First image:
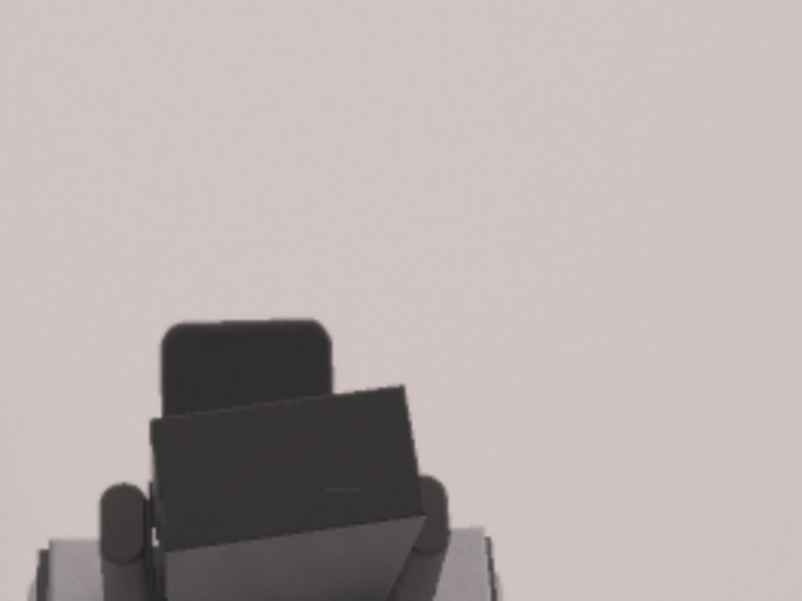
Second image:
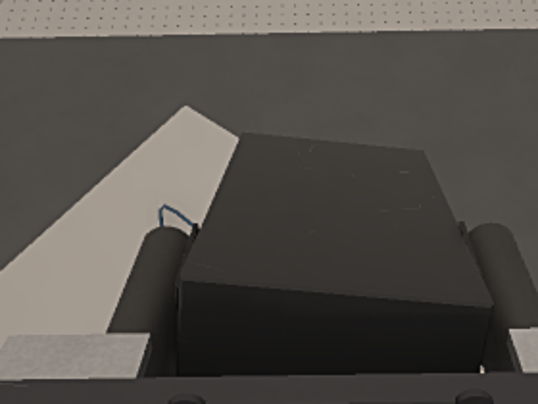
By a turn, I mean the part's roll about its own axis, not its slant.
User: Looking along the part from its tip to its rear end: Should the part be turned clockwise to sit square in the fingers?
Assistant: Yes

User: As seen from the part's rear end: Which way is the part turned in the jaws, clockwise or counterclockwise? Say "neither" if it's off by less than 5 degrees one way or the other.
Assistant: Clockwise

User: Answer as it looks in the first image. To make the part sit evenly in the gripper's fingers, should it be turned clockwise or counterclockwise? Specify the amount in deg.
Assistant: Clockwise, 6.4 degrees
